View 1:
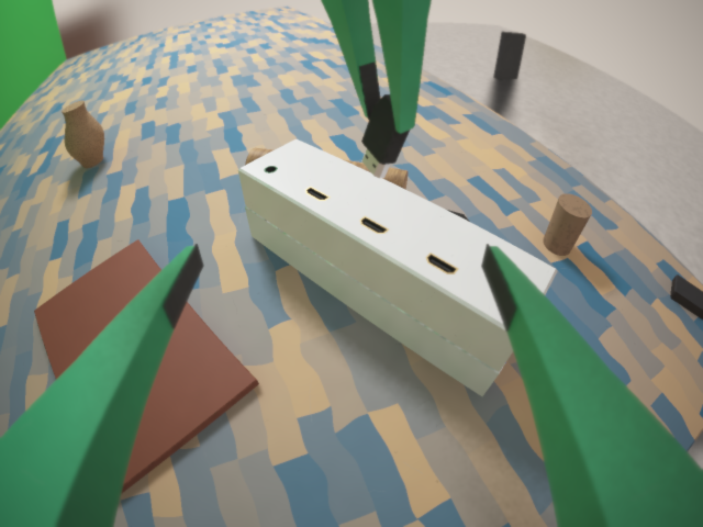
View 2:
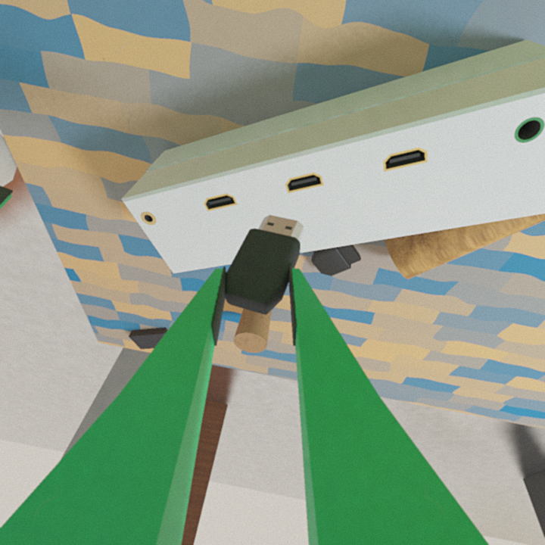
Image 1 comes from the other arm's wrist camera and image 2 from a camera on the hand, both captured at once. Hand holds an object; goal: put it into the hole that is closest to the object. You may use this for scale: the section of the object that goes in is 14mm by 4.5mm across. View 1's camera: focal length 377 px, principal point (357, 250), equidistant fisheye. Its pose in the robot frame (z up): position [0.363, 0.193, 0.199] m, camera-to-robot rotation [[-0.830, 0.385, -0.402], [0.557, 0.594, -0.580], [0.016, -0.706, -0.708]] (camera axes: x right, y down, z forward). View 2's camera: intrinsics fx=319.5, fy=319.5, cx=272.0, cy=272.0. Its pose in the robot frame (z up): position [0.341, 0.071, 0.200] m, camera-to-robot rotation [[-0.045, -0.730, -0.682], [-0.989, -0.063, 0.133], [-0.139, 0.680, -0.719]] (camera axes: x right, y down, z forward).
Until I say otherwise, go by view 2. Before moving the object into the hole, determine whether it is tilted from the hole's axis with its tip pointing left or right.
Right
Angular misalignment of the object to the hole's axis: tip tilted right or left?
Right
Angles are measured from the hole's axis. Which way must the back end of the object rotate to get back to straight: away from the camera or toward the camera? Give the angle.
Toward the camera, 12°
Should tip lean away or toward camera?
away
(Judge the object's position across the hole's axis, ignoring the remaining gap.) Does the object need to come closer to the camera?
No.
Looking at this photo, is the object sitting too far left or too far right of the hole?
It's sitting too far left.
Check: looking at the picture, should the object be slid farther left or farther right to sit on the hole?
Farther right
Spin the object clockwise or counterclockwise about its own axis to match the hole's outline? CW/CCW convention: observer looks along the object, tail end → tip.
Counterclockwise
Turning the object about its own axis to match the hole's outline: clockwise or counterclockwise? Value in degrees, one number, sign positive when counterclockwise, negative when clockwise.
18
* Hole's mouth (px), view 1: (373, 225)
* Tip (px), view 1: (371, 168)
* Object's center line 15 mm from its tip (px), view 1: (382, 140)
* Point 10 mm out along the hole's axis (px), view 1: (373, 210)
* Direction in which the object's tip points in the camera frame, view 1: [-0.28, 0.62, 0.73]
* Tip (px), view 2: (283, 221)
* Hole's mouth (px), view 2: (303, 182)
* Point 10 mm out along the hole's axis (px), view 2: (301, 194)
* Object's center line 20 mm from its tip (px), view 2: (263, 267)
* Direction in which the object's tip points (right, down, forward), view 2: [0.33, -0.77, 0.54]
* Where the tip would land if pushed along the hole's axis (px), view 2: (294, 169)
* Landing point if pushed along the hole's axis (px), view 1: (368, 234)
